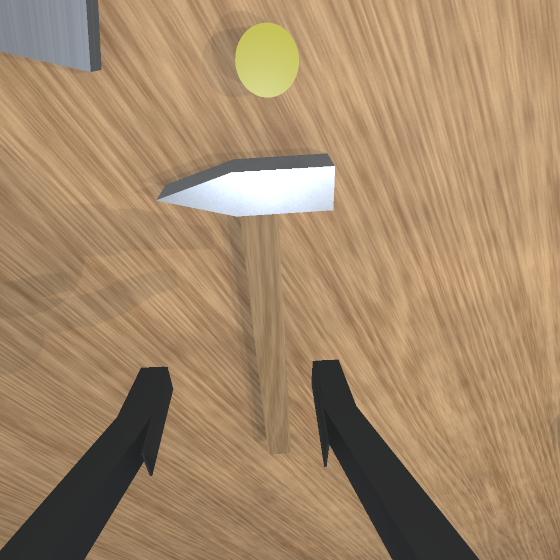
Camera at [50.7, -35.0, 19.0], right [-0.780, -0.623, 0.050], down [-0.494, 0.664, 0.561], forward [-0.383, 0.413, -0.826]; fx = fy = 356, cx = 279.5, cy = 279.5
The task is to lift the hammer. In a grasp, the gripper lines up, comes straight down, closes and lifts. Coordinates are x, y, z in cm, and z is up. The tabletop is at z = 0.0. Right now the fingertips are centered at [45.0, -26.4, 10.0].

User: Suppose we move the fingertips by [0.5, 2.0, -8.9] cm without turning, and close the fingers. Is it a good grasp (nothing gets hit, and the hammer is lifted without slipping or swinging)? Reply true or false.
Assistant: false
